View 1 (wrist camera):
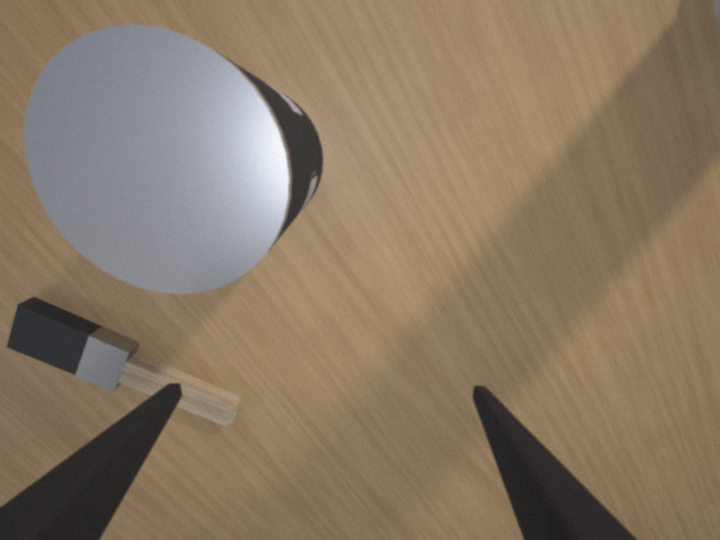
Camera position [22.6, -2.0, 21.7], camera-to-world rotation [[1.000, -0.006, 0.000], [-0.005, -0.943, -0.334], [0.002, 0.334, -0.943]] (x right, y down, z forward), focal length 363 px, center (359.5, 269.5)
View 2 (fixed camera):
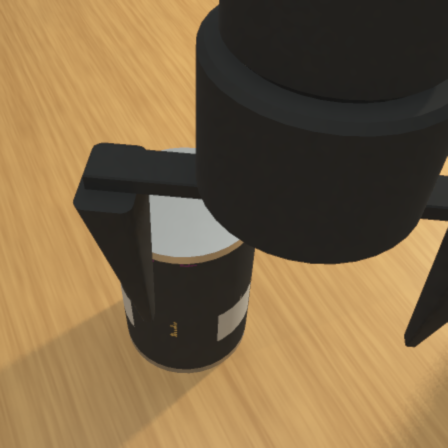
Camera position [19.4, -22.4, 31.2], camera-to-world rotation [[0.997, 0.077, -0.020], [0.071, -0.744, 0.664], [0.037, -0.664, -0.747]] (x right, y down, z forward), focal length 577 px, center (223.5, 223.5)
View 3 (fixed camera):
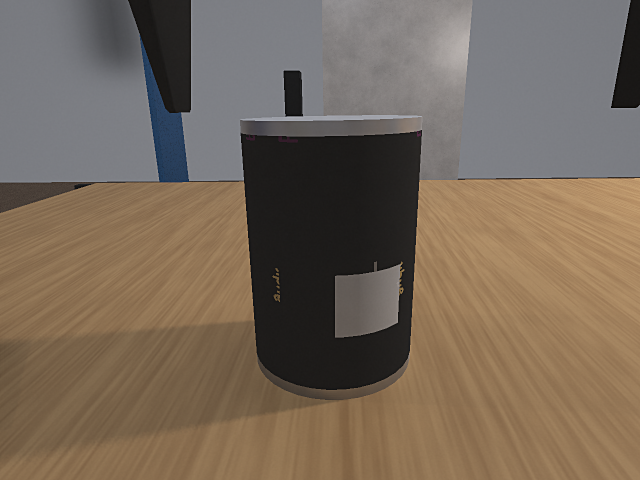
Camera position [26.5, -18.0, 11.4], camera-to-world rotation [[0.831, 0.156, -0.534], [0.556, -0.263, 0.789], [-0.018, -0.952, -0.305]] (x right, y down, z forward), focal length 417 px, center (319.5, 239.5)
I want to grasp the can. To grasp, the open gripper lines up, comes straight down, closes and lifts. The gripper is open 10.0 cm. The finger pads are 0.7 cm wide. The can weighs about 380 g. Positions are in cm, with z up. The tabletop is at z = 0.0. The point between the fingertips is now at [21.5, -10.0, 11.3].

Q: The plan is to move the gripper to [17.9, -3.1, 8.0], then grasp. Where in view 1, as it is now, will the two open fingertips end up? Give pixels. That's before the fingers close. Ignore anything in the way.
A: [92, 171] and [366, 175]

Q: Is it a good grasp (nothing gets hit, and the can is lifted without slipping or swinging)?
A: Yes

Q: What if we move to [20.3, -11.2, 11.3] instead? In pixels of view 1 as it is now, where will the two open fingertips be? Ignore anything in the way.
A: [155, 417] and [437, 420]

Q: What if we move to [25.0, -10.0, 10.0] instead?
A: [291, 365] and [554, 367]

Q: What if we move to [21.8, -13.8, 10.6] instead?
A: [215, 456] and [466, 457]

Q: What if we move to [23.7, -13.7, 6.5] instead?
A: [282, 386] and [481, 388]
